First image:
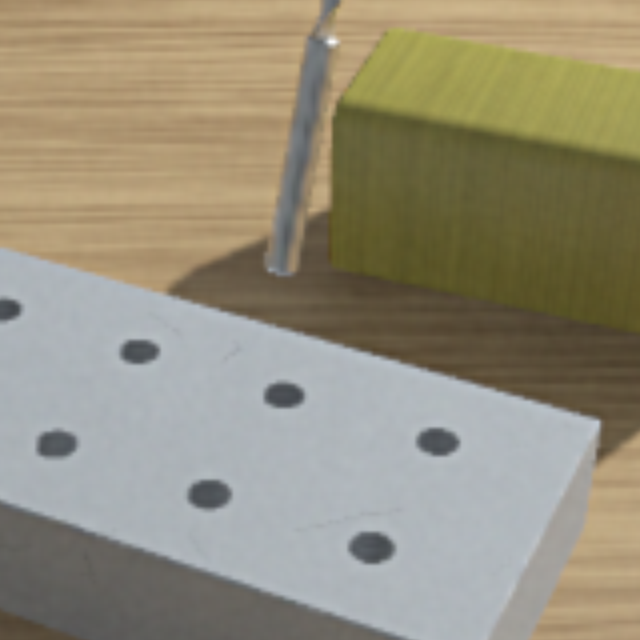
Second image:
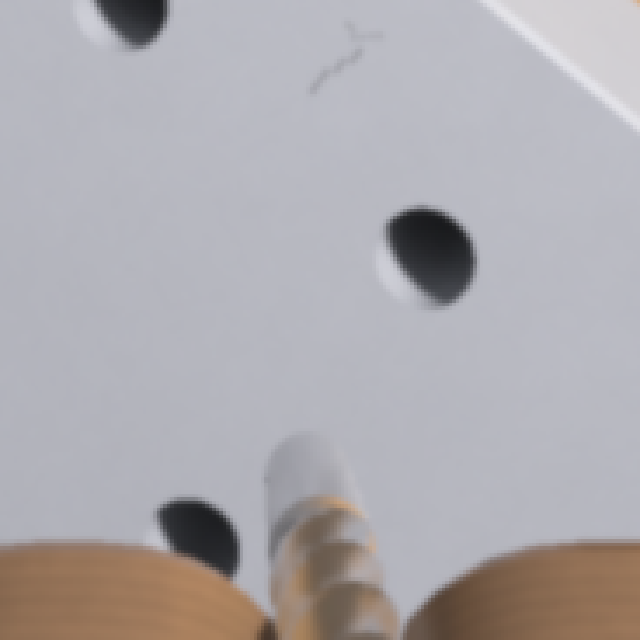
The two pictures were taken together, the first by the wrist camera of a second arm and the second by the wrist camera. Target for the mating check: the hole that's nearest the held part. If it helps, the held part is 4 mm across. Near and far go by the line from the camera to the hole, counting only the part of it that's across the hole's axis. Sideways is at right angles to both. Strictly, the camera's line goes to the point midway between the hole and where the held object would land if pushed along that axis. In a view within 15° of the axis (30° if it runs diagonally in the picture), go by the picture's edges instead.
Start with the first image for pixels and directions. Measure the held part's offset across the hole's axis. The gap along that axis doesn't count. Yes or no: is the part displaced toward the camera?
Yes
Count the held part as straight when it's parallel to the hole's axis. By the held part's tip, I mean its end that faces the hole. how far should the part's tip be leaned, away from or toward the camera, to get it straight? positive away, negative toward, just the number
+20°
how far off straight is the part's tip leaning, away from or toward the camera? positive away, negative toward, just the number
-20°
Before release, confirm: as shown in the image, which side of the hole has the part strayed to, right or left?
Left
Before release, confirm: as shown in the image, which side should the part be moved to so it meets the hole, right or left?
Right
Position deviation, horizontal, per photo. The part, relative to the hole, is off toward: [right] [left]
Left
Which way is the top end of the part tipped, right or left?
It's tipped right.
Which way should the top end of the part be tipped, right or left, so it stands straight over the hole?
It should be tipped left.
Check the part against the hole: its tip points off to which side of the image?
Left
